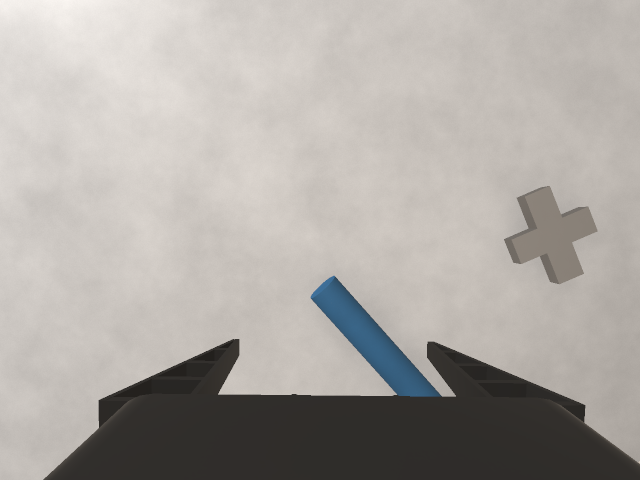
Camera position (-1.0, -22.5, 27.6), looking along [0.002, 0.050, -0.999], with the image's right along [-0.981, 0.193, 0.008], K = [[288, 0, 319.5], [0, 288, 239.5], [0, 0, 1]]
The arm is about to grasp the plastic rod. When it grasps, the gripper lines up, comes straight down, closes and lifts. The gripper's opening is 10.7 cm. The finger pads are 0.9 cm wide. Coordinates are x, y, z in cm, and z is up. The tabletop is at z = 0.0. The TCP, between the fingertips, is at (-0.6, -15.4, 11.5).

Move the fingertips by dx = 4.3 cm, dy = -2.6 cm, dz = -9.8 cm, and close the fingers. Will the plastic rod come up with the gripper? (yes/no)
no

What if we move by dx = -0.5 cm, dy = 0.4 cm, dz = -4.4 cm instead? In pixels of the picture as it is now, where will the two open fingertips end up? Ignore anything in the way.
(264, 324) and (412, 326)

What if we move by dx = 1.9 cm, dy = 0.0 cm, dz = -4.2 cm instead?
(228, 327) and (378, 329)

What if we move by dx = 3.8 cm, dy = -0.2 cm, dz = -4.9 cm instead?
(207, 326) and (351, 327)

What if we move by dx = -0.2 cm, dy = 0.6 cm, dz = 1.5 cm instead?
(238, 369) and (443, 371)
